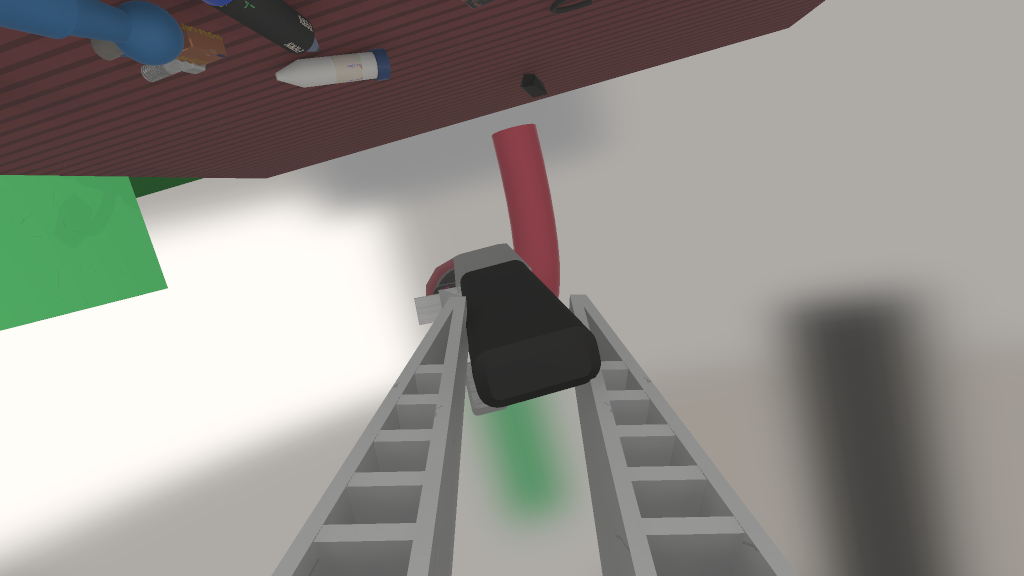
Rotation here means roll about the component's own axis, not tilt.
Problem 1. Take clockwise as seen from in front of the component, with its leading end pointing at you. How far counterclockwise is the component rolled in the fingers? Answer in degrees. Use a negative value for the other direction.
-13.0
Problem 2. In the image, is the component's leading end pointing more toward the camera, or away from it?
Away
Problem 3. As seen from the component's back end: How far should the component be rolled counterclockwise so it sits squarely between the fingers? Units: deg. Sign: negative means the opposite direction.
-13.0
